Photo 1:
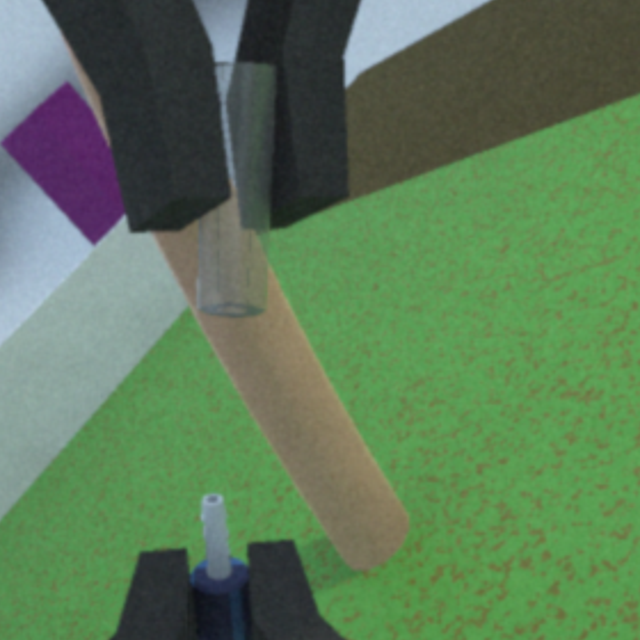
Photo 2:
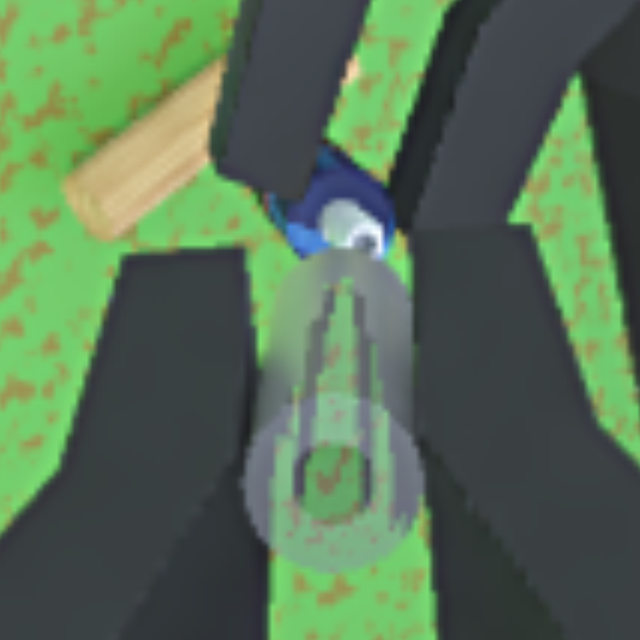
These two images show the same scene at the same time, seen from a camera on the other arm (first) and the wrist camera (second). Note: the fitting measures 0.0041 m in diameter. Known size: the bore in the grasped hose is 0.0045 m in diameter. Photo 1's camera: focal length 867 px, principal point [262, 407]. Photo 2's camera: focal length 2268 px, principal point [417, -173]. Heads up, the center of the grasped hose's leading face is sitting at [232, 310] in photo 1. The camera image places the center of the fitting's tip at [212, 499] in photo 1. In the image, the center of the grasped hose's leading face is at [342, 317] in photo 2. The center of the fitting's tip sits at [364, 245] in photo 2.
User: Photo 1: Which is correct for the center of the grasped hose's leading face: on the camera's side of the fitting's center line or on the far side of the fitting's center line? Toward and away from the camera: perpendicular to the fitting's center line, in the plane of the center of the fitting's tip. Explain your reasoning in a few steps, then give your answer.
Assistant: Leading end at [232, 310], fitting at [212, 499]
Gap along the axis ≈ 30.1 mm
Pushed straight on, it lands at [245, 489]
Its miss has a component of 7.3 px away from the camera
Scale that way ≈ 3.43 px/mm
Offset = 7.3 / 3.43 = 2.1 mm
Answer: far side
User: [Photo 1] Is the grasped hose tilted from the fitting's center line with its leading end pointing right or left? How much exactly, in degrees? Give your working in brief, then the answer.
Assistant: Leading end at [232, 310]
30 mm back along its center line: [238, 85]
If it were straight, that would be at [214, 87]
The difference has a component of 24.4 px right
At about 7.75 px/mm, that's 24.4 / 7.75 = 3.1 mm
Its tail end leans asin(3.1 / 30) = 6° that way, so its leading end points left
Answer: 6° left
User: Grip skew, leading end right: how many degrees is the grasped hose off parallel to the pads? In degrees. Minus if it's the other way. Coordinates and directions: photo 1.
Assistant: 0
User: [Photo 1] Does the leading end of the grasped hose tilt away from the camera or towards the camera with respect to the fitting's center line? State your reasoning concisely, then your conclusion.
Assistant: If it were straight, the grasped hose would be seen about 70° from end-on
It's seen about 78° from end-on
Its tail end leans 78 - 70 = 8° away from the camera, so its leading end points towards the camera
Answer: towards
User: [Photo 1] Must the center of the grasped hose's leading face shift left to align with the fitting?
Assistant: yes
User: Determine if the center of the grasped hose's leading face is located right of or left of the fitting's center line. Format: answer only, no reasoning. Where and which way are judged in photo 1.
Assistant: right
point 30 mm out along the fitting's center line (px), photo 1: [194, 318]
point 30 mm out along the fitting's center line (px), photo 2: [424, 308]
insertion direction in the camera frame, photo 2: [-0.16, 0.04, 0.99]
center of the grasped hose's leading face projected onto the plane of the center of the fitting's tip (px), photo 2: [294, 252]
